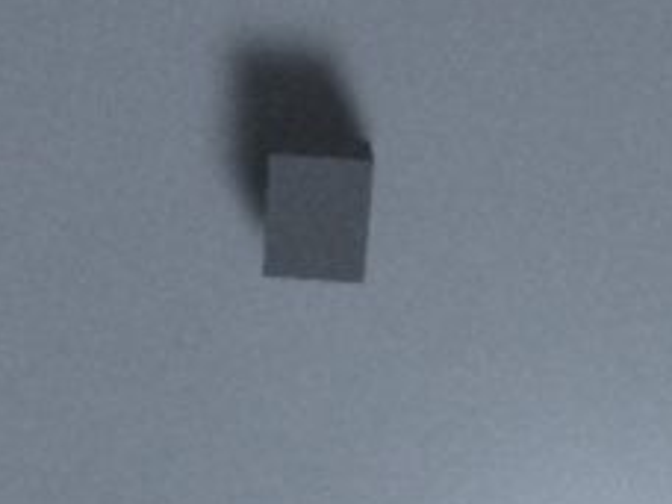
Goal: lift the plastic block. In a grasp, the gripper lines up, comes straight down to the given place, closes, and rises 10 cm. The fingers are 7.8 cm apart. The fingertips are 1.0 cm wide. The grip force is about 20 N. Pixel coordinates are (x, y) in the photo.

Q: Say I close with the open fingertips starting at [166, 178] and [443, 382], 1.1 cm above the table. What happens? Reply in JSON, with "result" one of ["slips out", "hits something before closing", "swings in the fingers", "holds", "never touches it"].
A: {"result": "slips out"}
